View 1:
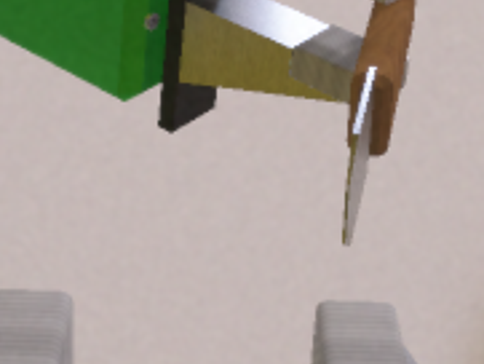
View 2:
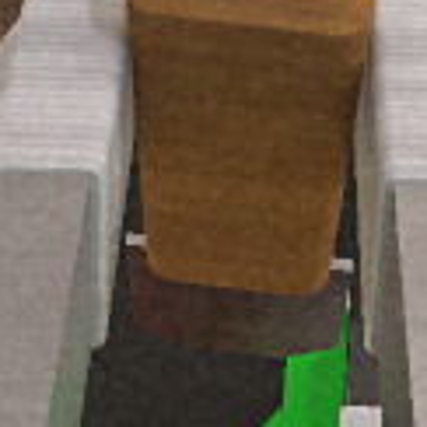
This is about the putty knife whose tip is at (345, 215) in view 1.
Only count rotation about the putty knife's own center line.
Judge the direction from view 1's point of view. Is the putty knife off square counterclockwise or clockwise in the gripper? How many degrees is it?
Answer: counterclockwise, 5.2°
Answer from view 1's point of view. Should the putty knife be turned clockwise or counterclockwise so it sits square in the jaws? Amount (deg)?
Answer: clockwise, 5.2°
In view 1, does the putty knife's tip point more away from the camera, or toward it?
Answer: toward
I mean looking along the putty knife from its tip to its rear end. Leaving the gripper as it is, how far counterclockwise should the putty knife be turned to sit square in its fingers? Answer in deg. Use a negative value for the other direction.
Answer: -5.2
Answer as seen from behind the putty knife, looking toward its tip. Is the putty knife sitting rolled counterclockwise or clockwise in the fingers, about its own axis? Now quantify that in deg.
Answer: clockwise, 5.2°
